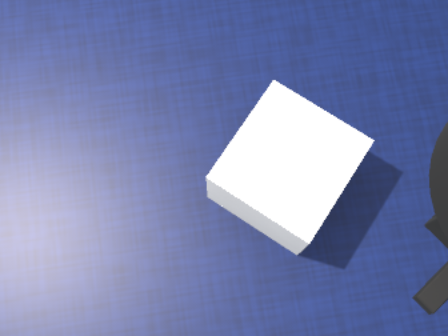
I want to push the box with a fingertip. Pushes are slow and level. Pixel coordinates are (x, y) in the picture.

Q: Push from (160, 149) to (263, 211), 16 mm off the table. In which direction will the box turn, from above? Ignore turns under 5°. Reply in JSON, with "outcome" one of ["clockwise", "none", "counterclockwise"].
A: {"outcome": "counterclockwise"}
